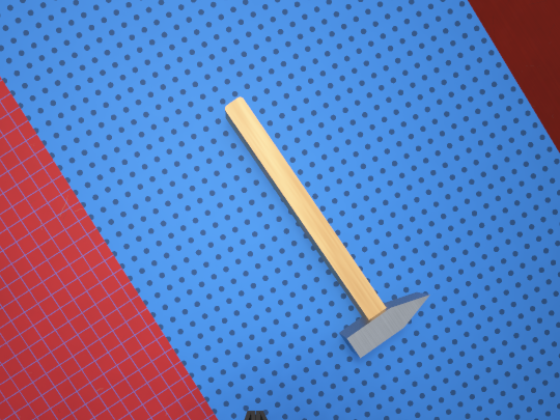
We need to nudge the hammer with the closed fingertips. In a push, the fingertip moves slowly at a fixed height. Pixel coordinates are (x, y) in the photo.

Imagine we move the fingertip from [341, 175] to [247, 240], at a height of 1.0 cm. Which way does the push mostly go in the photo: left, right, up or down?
left

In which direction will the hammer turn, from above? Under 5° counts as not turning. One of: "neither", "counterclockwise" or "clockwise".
counterclockwise
